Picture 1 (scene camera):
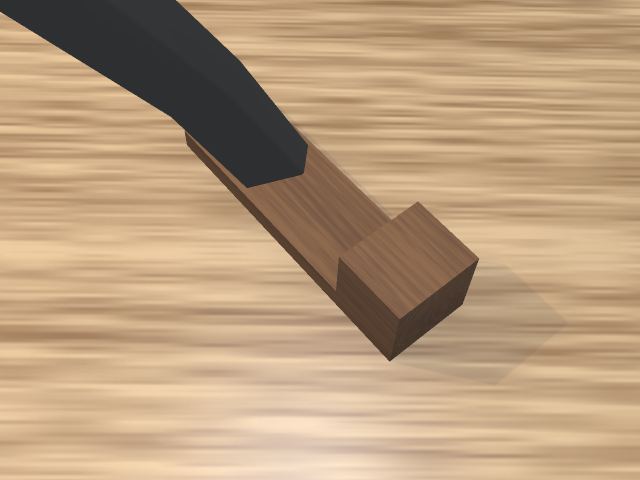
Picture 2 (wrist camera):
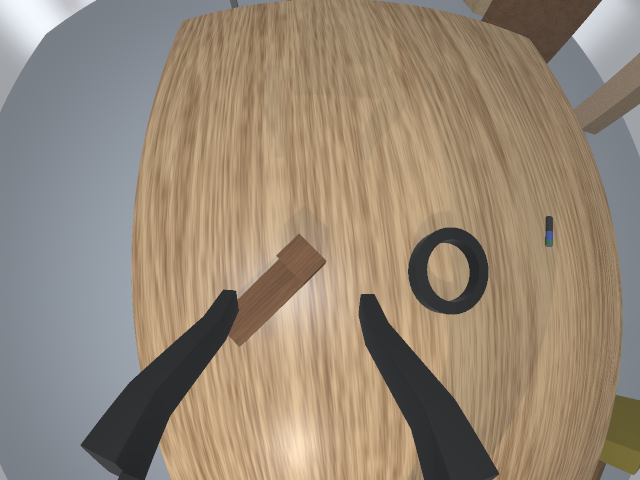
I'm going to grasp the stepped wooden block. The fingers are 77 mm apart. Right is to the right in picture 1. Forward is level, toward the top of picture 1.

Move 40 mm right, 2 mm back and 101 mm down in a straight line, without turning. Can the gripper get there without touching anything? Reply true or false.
true
